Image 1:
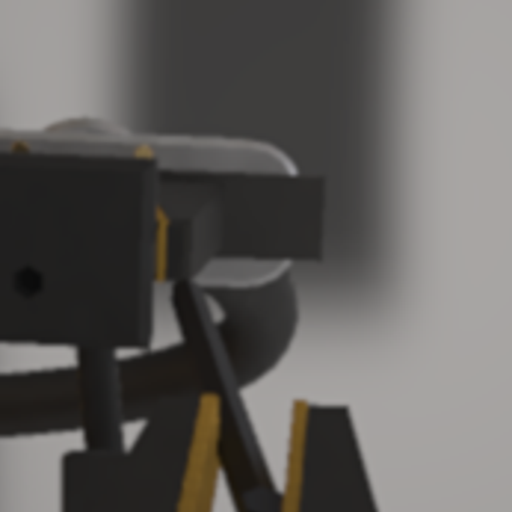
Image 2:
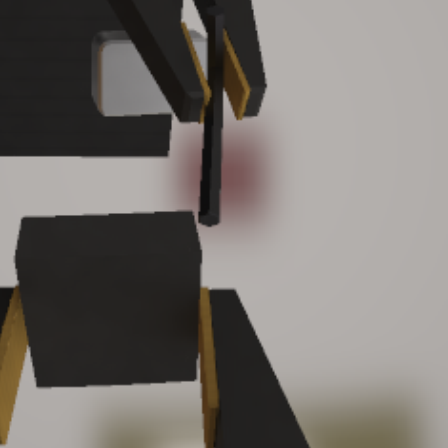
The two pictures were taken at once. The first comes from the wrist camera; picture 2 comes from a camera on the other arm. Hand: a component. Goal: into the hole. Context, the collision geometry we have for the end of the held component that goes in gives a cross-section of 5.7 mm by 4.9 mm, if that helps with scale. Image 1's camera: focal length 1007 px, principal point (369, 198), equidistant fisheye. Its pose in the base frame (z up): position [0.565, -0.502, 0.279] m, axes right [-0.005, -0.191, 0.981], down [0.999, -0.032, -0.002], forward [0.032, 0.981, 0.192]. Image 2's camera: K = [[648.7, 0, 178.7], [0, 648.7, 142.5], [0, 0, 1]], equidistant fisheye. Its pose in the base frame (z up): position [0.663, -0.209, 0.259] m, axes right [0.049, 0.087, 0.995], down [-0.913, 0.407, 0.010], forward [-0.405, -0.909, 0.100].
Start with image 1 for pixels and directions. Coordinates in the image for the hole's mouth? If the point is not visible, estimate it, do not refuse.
(28, 282)
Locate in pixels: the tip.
(185, 292)
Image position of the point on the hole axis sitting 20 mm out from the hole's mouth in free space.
(8, 301)
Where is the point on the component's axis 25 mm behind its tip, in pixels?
(211, 371)
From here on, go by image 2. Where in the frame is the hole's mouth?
(84, 257)
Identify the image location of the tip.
(209, 220)
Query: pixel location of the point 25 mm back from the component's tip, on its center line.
(212, 146)
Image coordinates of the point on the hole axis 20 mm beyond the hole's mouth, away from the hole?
(86, 206)
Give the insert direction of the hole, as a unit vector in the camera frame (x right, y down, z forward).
[0.10, 0.44, -0.89]
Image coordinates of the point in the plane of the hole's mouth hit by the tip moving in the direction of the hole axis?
(218, 258)
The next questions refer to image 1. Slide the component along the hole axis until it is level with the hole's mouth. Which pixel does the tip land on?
(186, 278)
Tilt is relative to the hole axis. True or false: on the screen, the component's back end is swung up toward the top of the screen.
False
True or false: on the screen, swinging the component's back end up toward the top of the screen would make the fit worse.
False
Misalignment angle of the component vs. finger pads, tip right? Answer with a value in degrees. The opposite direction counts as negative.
-18
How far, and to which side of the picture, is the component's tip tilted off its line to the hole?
8° to the left
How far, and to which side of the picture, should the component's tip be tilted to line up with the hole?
8° to the right
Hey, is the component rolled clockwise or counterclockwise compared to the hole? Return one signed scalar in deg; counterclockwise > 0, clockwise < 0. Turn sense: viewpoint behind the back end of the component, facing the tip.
-3
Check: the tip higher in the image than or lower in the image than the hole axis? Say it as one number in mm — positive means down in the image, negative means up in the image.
-0.3
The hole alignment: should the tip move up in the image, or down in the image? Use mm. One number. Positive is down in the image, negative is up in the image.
0.3
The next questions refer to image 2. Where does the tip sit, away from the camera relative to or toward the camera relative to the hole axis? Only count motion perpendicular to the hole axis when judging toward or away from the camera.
away
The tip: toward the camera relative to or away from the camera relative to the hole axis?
away
